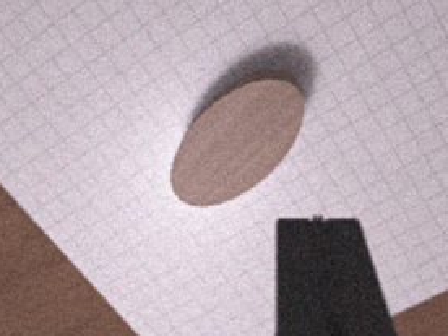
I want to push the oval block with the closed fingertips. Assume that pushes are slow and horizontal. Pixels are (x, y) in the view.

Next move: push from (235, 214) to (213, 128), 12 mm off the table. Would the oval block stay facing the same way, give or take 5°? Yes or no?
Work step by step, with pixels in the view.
In the view, it goes mostly up.
The center of mass is at (237, 138).
The push's line passes left of the center of mass.
Pushing up, left of the center of mass, turns it clockwise.
Answer: No
